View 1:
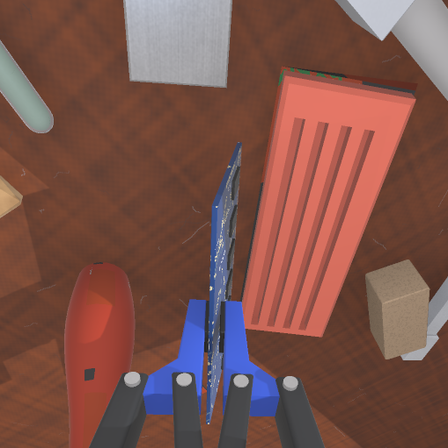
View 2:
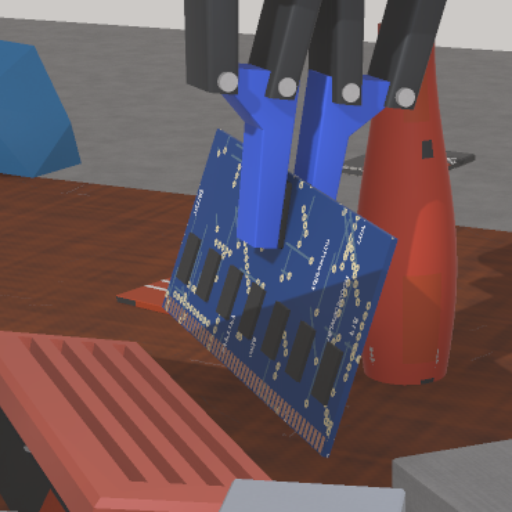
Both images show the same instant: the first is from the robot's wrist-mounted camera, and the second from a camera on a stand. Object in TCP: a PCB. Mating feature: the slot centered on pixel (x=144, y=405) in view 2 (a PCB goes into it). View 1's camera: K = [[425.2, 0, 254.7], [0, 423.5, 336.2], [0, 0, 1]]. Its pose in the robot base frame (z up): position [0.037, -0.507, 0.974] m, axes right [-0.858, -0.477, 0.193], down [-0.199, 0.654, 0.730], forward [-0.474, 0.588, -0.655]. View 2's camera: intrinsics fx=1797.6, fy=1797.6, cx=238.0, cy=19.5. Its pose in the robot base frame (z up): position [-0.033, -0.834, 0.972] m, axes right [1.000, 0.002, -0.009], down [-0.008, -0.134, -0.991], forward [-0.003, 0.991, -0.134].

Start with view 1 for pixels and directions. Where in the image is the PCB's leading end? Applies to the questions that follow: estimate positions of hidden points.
(231, 261)
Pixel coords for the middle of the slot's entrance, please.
(291, 244)
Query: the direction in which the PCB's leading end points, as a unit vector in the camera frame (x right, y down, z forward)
[0.11, -0.68, 0.73]
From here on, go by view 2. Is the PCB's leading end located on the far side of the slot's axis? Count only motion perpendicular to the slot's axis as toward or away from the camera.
Yes
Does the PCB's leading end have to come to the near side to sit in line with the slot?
Yes
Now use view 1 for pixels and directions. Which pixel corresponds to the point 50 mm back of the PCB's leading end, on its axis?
(210, 340)
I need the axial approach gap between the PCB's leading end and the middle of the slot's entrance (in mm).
7 mm
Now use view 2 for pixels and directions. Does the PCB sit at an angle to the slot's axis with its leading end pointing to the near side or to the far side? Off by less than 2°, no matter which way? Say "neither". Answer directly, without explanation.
neither
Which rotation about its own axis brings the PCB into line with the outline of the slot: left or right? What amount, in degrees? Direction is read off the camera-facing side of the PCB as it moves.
Left, 4°
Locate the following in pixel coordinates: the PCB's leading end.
(236, 374)
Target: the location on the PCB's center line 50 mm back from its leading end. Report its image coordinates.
(298, 178)
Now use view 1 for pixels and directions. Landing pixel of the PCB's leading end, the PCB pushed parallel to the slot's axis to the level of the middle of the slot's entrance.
(232, 252)
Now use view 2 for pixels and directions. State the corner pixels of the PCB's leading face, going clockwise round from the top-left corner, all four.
(165, 310), (170, 311), (323, 453), (317, 452)
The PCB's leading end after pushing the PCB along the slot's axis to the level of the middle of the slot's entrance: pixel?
(231, 401)
